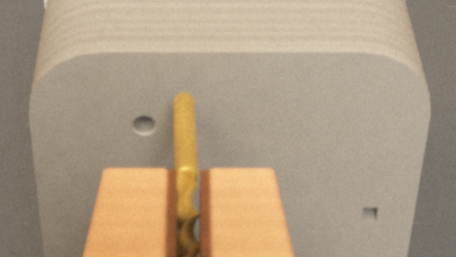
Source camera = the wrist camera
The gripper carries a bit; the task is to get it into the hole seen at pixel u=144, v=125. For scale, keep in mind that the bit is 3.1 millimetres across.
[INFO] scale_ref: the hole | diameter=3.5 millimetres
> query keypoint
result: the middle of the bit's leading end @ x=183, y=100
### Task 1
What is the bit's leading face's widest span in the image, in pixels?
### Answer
20 px

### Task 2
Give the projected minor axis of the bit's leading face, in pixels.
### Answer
18 px

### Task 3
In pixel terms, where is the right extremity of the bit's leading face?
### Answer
x=194, y=101

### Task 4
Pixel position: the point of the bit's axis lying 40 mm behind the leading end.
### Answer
x=188, y=234

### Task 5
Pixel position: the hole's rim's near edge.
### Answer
x=144, y=117

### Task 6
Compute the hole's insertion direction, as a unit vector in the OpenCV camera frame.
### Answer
[0.00, -0.62, 0.78]

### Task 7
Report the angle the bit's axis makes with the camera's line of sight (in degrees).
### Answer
24°

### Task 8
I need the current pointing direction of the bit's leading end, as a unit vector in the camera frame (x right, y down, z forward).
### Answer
[-0.02, -0.41, 0.91]

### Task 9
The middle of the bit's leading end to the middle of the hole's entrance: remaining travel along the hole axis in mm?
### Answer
3.8 mm

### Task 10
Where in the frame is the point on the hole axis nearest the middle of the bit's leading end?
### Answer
x=143, y=140

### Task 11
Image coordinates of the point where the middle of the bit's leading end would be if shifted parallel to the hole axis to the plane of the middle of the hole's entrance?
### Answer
x=184, y=85

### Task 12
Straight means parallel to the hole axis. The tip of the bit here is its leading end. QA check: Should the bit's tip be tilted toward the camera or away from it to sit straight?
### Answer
The tip should be tilted 14° toward the camera.

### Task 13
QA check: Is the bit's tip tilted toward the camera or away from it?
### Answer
The tip is tilted 14° away from the camera.

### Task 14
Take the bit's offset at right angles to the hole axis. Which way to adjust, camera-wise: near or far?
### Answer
Far.

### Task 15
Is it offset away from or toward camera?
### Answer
Toward

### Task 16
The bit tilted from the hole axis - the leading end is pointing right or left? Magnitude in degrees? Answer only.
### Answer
Left, 1°

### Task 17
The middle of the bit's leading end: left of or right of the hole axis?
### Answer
Right

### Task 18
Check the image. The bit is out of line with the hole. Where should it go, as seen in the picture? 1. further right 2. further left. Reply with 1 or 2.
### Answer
2

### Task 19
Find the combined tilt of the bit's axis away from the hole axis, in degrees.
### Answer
14°
